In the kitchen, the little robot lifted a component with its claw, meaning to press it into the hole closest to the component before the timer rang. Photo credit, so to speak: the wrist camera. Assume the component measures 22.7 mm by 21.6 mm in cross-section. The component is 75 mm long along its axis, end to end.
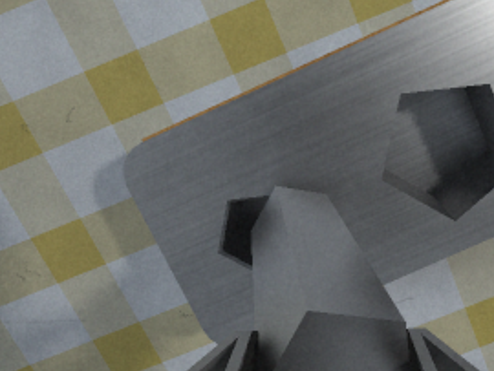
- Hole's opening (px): (260, 233)
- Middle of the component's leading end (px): (294, 223)
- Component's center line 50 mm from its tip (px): (318, 301)
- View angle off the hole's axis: 18°
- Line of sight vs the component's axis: 18°
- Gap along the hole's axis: 1.7 mm
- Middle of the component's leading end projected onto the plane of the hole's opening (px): (294, 221)
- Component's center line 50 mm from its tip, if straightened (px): (280, 300)
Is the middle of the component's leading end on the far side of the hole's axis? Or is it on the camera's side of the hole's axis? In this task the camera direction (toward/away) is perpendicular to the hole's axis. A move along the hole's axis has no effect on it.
Camera's side
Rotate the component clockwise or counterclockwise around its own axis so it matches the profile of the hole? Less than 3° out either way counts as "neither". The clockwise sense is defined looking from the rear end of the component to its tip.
Counterclockwise
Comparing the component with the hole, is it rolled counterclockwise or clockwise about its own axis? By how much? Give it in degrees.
Clockwise, 18°
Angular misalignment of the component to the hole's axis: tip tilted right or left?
Left
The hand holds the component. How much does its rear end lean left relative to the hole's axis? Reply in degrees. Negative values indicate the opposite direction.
-8
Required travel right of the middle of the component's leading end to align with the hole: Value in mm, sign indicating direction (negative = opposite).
-8.3
